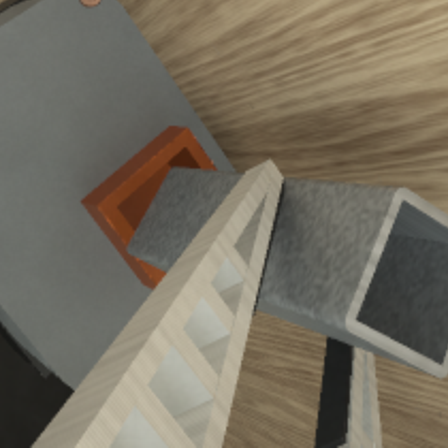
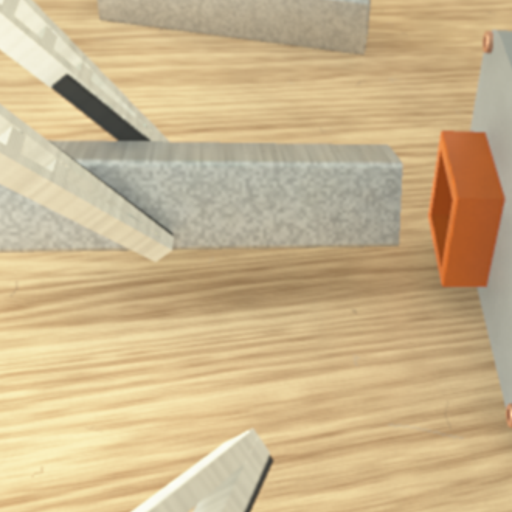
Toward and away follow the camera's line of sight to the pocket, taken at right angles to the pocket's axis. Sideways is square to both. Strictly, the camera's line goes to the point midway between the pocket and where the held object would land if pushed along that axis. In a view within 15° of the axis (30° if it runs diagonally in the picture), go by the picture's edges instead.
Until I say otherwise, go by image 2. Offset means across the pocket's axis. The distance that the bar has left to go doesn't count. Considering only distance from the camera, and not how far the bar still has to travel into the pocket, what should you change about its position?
Move it farther from the camera
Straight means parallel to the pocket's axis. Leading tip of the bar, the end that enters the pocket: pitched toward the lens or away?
Away
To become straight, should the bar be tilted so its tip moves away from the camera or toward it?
It should be tilted so its tip moves toward the camera.
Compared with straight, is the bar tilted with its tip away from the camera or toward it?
It's tilted with its tip away from the camera.
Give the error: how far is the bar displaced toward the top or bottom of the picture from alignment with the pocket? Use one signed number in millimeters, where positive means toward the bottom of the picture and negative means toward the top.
-3.0 mm
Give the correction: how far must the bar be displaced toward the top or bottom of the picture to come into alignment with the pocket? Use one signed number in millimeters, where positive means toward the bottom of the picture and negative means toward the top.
+3.0 mm
